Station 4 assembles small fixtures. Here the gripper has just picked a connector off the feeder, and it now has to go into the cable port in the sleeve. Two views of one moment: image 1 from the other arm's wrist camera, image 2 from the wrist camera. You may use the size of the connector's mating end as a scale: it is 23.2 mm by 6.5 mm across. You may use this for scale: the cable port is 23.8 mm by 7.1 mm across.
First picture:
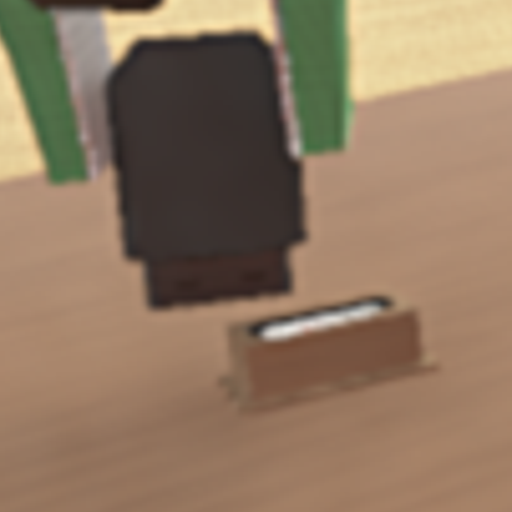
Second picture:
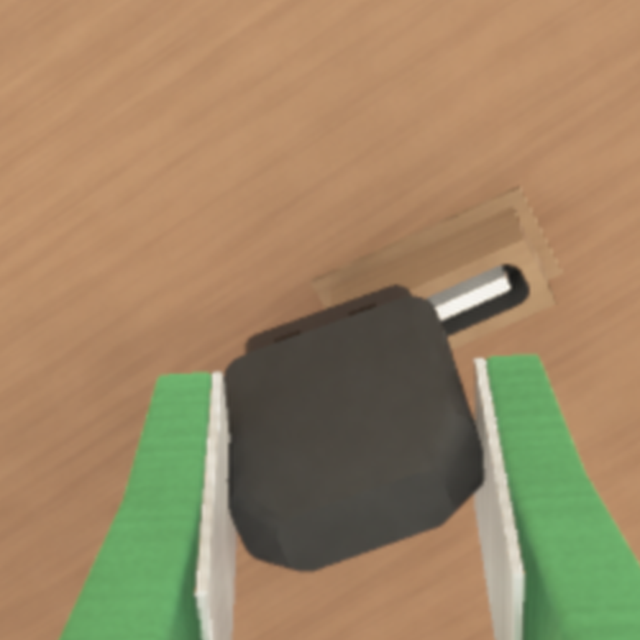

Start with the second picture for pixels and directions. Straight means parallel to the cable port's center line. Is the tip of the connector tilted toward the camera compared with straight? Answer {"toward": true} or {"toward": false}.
{"toward": false}
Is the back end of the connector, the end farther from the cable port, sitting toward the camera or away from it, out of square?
Toward the camera
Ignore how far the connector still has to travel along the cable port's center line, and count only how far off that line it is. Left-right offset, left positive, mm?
15.4 mm
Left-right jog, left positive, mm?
-15.4 mm
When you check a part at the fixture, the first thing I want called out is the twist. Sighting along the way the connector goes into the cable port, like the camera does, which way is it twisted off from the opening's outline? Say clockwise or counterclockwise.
clockwise
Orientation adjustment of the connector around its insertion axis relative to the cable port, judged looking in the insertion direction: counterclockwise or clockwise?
counterclockwise
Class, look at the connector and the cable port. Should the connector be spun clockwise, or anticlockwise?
anticlockwise
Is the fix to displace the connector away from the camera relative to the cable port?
Yes
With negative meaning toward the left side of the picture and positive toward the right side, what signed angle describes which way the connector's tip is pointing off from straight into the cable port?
-3°
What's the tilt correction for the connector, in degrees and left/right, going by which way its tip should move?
3° right
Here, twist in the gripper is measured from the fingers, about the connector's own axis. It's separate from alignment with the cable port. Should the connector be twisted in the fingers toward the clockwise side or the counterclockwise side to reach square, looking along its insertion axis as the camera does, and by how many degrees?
the clockwise side, 16 degrees
